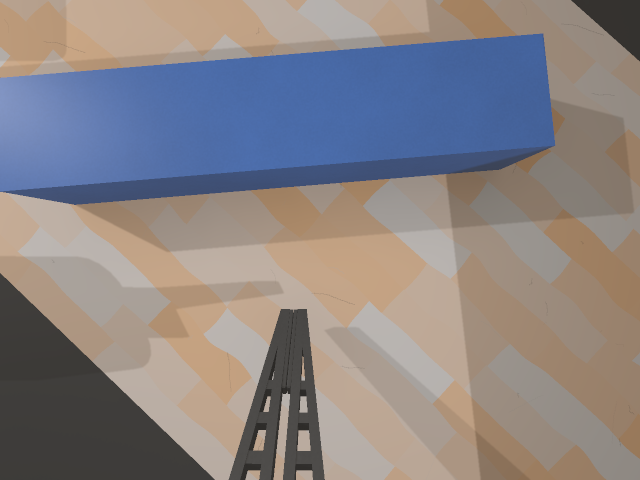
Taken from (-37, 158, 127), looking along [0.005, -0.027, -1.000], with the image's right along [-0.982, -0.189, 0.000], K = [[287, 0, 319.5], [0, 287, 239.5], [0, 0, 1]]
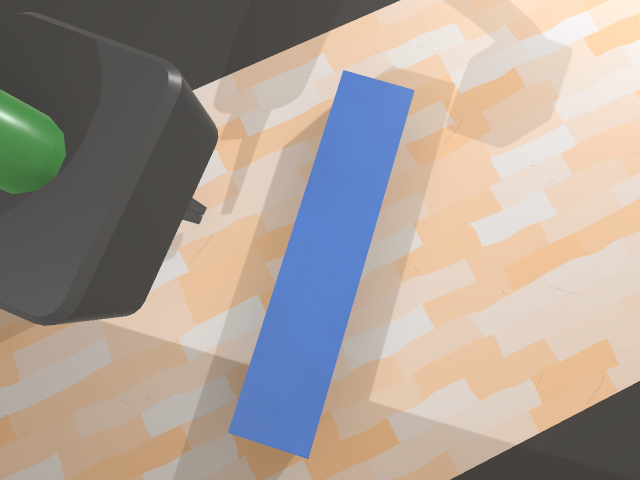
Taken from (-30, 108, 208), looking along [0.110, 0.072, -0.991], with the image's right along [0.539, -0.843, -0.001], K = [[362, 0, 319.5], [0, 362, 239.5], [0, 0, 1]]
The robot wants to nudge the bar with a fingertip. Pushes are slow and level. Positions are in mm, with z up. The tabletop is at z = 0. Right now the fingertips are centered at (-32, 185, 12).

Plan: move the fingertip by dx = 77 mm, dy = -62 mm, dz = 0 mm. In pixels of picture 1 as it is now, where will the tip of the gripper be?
(135, 123)

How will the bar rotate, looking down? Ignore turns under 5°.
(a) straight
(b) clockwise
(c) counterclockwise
b

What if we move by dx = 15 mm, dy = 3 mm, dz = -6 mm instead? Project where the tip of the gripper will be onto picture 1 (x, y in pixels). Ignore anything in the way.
(258, 308)
